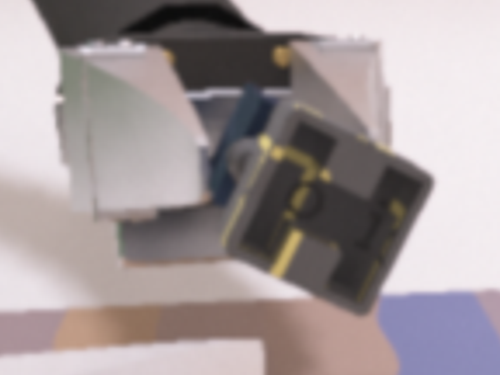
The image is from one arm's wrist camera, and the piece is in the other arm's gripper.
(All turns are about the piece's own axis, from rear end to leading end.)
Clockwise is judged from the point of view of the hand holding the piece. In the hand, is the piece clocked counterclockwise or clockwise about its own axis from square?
counterclockwise
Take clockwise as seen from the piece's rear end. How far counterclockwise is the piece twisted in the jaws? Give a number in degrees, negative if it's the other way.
29
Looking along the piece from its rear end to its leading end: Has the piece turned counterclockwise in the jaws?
yes
